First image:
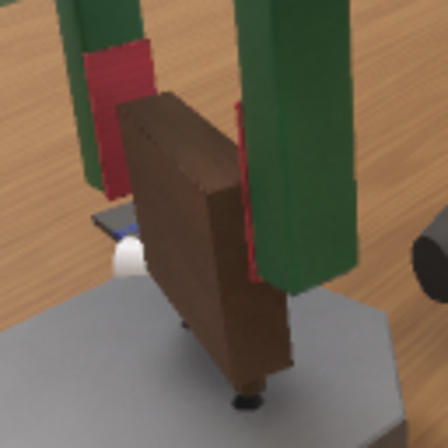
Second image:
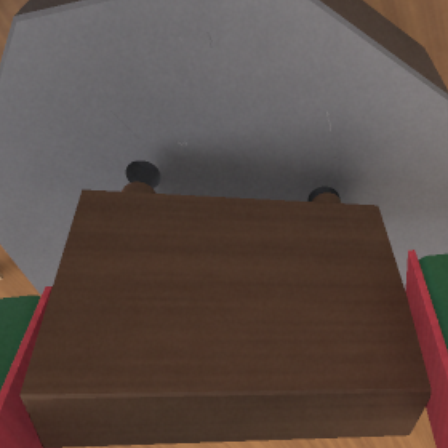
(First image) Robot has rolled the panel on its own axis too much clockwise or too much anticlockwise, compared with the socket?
anticlockwise
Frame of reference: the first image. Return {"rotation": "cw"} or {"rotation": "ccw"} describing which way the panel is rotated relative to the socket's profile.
{"rotation": "ccw"}
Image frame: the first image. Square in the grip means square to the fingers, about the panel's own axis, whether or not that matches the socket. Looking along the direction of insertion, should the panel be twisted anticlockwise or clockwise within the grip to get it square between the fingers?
anticlockwise
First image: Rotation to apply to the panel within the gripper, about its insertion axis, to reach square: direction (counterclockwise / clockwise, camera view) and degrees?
counterclockwise, 13°
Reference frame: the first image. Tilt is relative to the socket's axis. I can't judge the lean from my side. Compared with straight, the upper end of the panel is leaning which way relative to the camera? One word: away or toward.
toward
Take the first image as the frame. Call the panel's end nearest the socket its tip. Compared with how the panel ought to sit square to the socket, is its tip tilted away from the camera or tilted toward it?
Away from the camera
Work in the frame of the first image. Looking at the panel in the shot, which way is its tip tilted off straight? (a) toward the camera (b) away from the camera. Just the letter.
b
